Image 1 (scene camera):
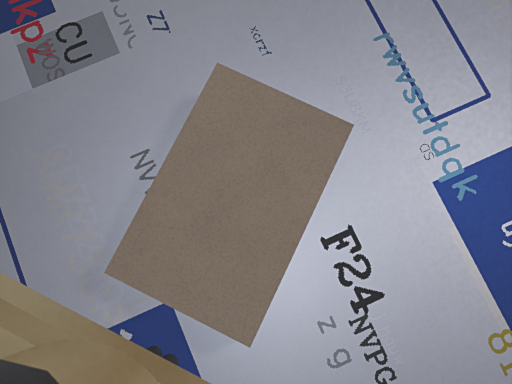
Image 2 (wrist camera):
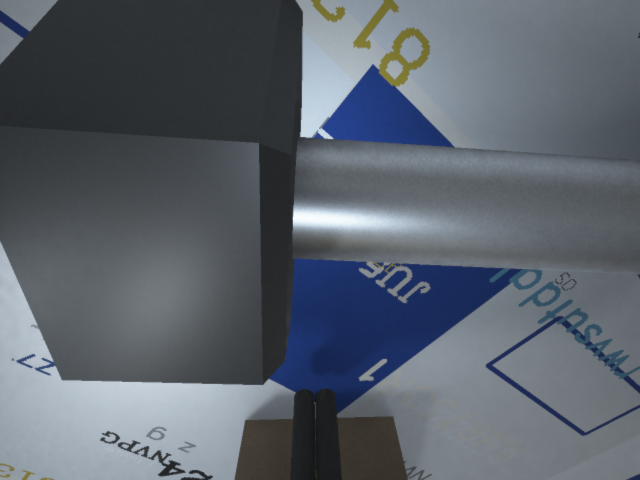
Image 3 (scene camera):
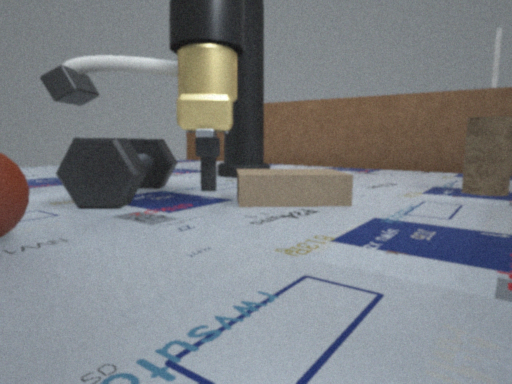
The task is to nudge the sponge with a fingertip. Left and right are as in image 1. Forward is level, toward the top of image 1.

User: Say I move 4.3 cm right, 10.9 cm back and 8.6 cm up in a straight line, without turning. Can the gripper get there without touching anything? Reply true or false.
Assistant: true
